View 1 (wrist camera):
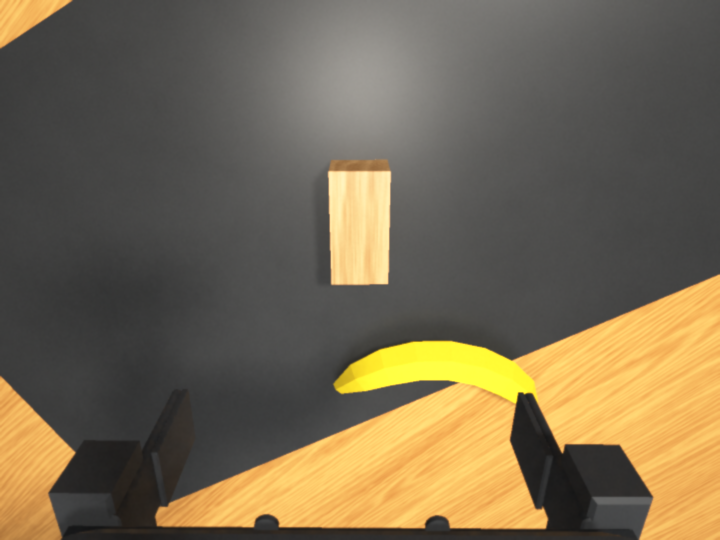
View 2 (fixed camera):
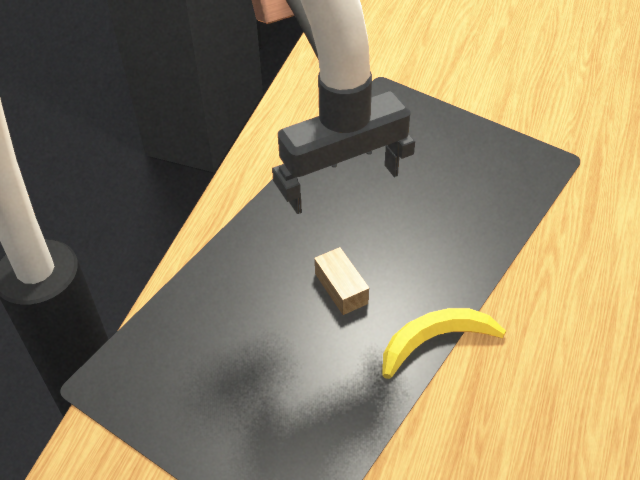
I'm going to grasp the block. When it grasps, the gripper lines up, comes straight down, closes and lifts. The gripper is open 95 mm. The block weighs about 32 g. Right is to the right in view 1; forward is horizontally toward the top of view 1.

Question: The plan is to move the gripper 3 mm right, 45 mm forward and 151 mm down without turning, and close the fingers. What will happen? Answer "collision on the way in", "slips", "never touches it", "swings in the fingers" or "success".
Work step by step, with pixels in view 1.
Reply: Open fingertips: (269, 155) and (450, 157)
Their height above the table: 12 mm
Way in: clear.
The fingers overlap it by 16 mm from their tips.
Width at the pads: 30 mm
Once gripped, the pads press on it head-on.
Weight: about 32 g
Center of mass: (359, 222), 31 mm horizontally from the middle of where it's gripped
The pads can hold that.
Answer: success

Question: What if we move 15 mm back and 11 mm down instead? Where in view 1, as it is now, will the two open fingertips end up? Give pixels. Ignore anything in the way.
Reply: (208, 425) and (498, 428)

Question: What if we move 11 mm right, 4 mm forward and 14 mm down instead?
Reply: (239, 373) and (537, 375)

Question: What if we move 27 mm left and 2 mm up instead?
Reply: (99, 418) and (424, 420)

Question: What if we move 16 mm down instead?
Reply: (206, 381) and (499, 383)

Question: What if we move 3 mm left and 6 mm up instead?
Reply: (177, 427) and (509, 429)

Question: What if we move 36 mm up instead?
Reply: (148, 514) and (554, 517)

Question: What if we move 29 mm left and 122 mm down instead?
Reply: (205, 254) and (391, 257)

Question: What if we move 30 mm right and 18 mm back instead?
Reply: (297, 460) and (602, 463)
